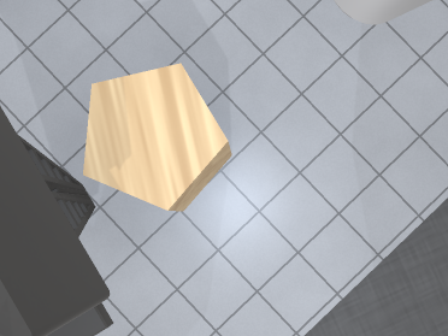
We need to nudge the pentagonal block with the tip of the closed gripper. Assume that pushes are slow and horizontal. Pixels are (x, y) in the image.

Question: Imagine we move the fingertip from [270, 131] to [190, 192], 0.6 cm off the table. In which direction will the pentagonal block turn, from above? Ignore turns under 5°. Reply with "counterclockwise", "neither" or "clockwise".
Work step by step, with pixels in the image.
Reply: In the image, it goes mostly left.
The center of mass is at [160, 143]. Projected to the push's height, it's at [167, 148].
The push's line passes below the center of mass.
Pushing left, below the center of mass, turns it clockwise.
Answer: clockwise
